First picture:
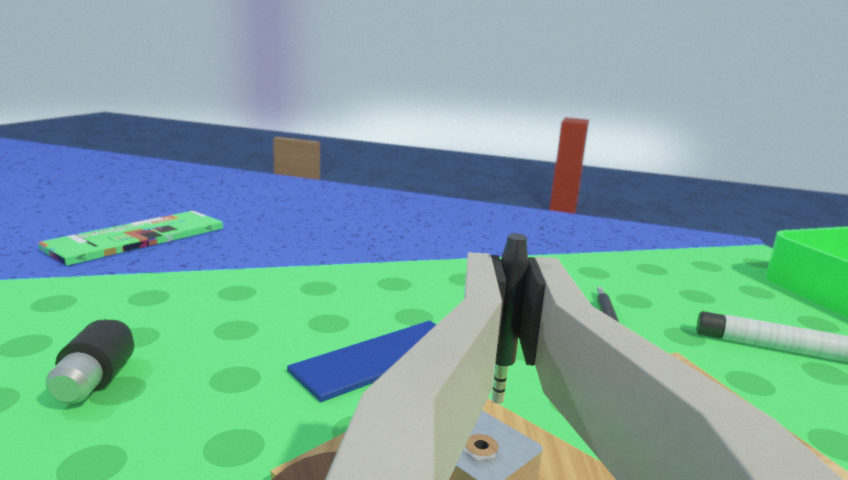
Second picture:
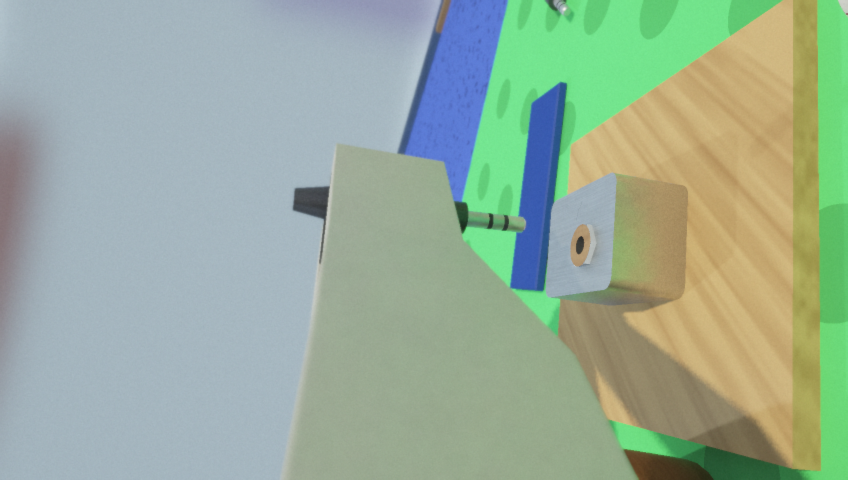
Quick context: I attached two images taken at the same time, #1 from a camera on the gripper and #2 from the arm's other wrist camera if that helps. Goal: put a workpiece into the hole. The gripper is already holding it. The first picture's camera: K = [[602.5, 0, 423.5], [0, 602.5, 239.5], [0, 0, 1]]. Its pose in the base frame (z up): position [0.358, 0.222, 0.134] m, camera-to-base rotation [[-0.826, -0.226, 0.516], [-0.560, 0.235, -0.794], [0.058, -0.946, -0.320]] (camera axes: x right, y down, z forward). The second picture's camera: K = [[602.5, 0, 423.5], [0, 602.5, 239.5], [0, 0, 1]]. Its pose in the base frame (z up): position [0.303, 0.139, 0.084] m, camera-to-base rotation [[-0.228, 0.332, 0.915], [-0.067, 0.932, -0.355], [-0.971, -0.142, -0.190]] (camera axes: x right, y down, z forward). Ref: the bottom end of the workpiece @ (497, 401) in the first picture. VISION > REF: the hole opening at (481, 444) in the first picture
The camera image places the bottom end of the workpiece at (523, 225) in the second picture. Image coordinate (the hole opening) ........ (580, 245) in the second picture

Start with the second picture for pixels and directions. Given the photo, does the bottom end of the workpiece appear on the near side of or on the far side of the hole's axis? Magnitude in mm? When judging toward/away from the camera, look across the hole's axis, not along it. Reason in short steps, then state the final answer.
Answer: The second picture: leading end at (523, 225), hole at (580, 245)
The first picture: leading end at (497, 401), hole at (481, 444)
Let g be the gap along the axis, d the offset away from the second picture's camera, and s the offset downward in the second picture
s ≈ -2.5 mm
In the second picture it looks 12.6 mm out along the axis: 0.9 g + 0.43 d = 12.6
In the first picture it looks 3.1 mm across the axis (right is positive): -0.66 d - 0.75 s = 3.1
Solving: g = 14.9 mm, d = -1.9 mm
So: 1.9 mm to the near side
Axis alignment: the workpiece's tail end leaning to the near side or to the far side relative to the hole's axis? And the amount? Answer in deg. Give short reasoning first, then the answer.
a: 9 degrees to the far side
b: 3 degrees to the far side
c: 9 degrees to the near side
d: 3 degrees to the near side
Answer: Leading end at (523, 225)
30 mm back along its center line: (390, 210)
If it were straight, that would be at (389, 204)
The difference has a component of 1.0 px to the near side
At about 0.61 px/mm, that's 1.0 / 0.61 = 1.6 mm
Its tail end leans asin(1.6 / 30) = 3° that way, so its leading end points to the far side
So: d
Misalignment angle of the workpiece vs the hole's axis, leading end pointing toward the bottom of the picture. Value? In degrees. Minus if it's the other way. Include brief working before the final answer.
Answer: Leading end at (523, 225)
30 mm back along its center line: (390, 210)
If it were straight, that would be at (389, 204)
The difference has a component of 5.8 px toward the bottom of the picture
At about 4.79 px/mm, that's 5.8 / 4.79 = 1.2 mm
Its tail end leans asin(1.2 / 30) = 2° that way, so its leading end points toward the top of the picture
So: -2
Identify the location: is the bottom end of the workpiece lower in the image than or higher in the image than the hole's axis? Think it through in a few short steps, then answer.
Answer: Leading end at (523, 225), hole at (580, 245)
Gap along the axis ≈ 14.8 mm
Pushed straight in, it lands at (585, 234)
Its miss has a component of 11.2 px toward the top of the picture
Scale that way ≈ 4.42 px/mm
Offset = 11.2 / 4.42 = 2.5 mm
So: higher
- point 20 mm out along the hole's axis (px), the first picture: (487, 384)
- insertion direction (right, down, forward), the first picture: [-0.06, 0.95, 0.32]
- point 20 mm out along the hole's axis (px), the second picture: (496, 232)
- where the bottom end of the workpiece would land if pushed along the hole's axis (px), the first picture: (492, 445)
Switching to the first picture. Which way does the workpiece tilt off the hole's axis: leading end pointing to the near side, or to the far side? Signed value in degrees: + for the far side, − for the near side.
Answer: 4
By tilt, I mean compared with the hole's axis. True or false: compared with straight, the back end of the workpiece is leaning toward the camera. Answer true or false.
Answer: true
